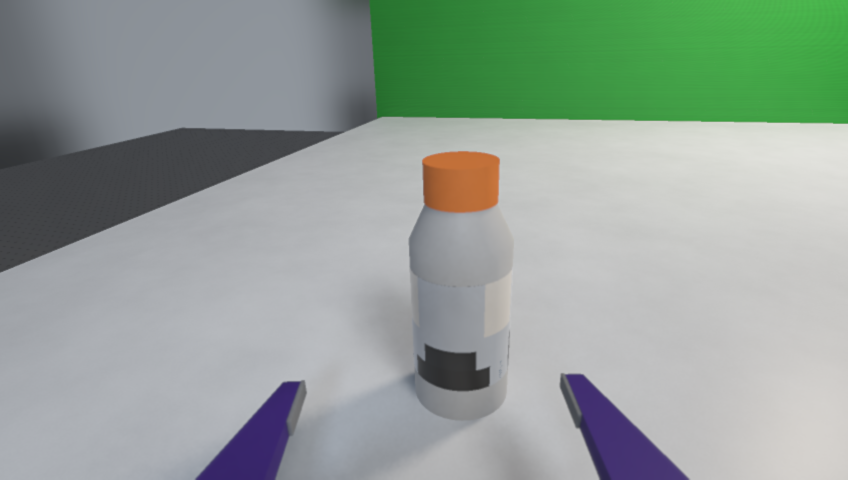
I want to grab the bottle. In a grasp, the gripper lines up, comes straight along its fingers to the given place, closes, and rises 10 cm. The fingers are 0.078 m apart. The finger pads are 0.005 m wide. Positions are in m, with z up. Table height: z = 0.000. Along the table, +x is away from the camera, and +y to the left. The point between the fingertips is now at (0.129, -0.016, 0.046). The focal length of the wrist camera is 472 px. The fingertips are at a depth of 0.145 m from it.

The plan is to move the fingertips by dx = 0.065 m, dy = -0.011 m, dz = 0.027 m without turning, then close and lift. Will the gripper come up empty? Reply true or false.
false

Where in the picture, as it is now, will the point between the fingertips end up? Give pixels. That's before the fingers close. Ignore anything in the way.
(455, 224)

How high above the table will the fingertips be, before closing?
0.073 m

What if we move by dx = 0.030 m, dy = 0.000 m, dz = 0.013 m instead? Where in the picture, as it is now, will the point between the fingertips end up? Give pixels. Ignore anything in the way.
(430, 296)

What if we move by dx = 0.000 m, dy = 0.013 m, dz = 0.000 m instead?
(389, 383)

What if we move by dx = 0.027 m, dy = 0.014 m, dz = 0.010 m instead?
(392, 310)

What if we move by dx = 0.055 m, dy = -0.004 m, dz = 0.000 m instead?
(440, 293)
